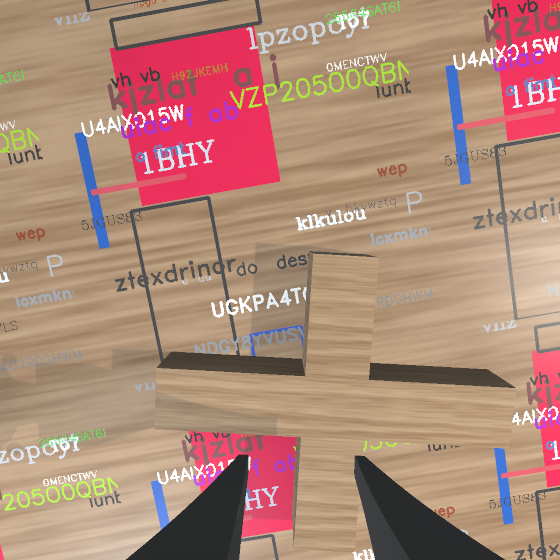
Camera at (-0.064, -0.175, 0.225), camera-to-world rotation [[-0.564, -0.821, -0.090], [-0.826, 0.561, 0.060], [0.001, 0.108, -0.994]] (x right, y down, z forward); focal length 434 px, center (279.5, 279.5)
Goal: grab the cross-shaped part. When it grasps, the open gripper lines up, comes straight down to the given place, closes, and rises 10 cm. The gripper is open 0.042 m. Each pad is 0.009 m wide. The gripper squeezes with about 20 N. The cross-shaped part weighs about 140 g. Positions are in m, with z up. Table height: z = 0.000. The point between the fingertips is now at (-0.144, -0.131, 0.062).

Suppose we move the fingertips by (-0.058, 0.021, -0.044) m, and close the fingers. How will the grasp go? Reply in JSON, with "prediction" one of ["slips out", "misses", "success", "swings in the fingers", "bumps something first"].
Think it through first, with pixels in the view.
Open fingertips: (285, 530) and (367, 531)
Their height above the table: 0.018 m
Way in: clear.
The fingers overlap it by 0.010 m from their tips.
Width at the pads: 0.029 m
Once gripped, the pads press on it head-on.
Weight: about 140 g
Center of mass: (331, 397), 0.070 m horizontally from the middle of where it's gripped
The pads can hold that.
Answer: {"prediction": "success"}

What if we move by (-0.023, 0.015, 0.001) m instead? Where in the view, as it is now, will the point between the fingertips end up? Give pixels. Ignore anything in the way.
(303, 530)
